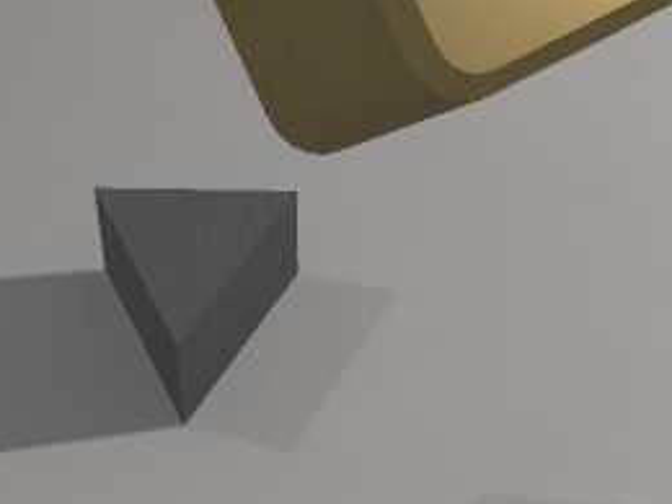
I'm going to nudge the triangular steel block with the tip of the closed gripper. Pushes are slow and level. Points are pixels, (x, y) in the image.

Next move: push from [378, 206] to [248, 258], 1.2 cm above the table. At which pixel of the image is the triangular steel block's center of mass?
[192, 280]

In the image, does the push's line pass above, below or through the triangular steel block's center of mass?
Through it

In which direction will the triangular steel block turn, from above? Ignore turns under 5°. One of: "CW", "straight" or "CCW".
straight
